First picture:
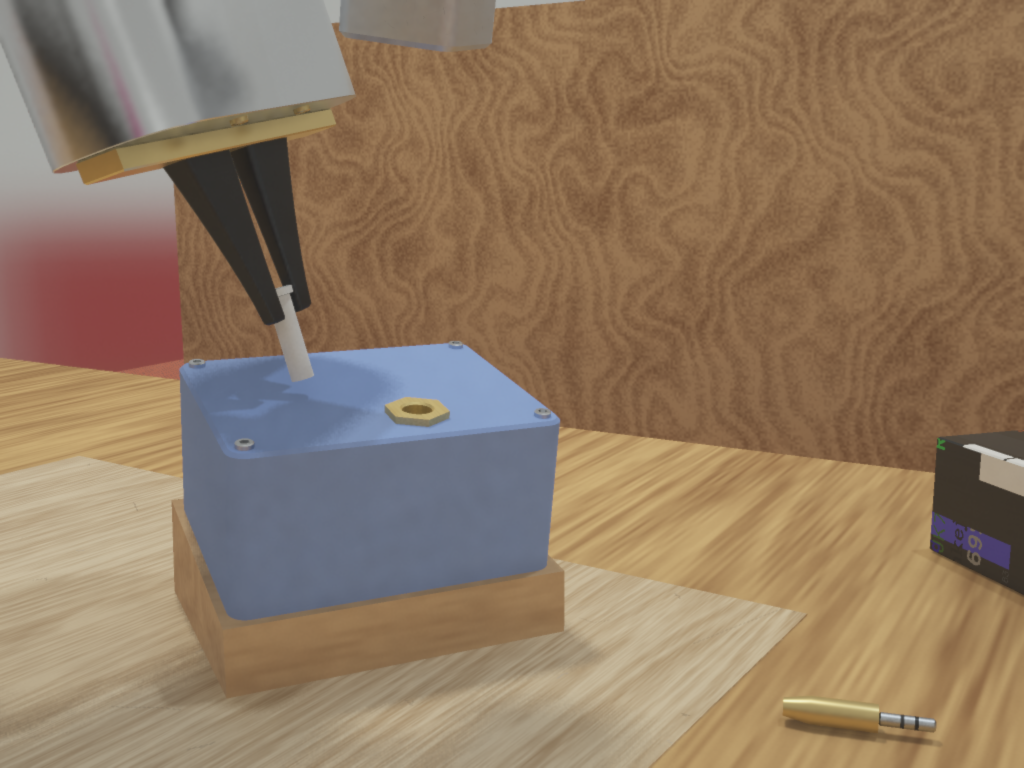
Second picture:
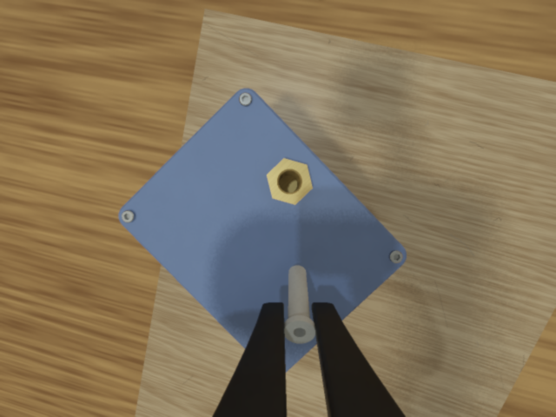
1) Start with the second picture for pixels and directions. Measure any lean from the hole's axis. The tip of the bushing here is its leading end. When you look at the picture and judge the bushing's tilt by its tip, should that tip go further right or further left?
The tip should go further left.

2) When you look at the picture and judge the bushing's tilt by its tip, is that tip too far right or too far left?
The tip is too far right.

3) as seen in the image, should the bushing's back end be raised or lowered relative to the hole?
it should be raised.

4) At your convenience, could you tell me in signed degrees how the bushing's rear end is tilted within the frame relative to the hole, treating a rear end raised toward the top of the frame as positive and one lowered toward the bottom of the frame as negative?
-20.5°

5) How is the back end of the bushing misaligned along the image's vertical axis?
Tilted down

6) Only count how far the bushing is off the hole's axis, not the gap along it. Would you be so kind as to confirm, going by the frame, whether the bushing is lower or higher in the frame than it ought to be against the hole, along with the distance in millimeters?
Lower, 36.3 mm

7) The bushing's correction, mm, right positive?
-3.0 mm
